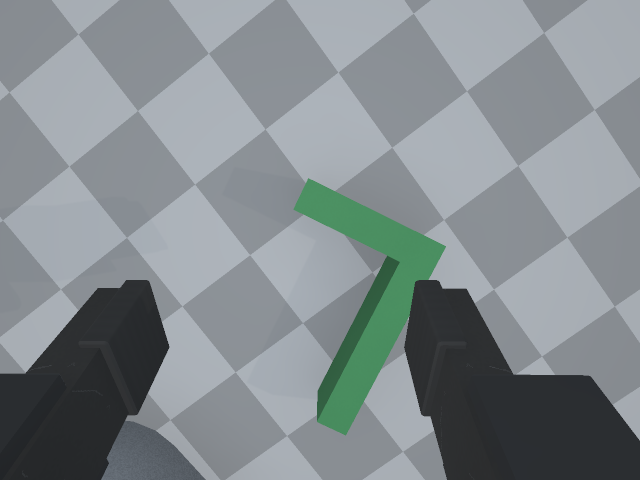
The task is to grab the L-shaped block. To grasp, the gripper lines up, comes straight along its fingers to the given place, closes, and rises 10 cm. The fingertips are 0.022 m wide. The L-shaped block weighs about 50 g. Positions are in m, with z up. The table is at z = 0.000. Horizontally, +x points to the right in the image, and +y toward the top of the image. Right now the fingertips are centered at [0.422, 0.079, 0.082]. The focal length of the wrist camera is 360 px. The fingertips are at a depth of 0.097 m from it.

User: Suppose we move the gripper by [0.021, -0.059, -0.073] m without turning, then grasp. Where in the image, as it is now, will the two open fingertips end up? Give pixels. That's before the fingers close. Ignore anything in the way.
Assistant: [276, 386] and [413, 386]

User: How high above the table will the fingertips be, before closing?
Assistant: 0.009 m

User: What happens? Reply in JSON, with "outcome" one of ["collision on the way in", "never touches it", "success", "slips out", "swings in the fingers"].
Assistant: {"outcome": "success"}

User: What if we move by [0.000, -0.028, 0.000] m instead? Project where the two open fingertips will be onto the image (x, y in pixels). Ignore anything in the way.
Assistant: [166, 412] and [406, 413]

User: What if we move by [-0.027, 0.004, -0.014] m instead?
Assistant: [92, 288] and [309, 288]

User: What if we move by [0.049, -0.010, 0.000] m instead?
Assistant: [341, 352] and [587, 352]

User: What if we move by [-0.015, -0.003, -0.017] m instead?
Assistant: [137, 309] and [348, 309]

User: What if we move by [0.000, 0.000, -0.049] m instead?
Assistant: [214, 277] and [379, 277]

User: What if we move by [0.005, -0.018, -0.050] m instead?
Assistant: [229, 319] and [391, 320]

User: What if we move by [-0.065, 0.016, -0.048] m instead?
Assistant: [49, 239] and [216, 240]
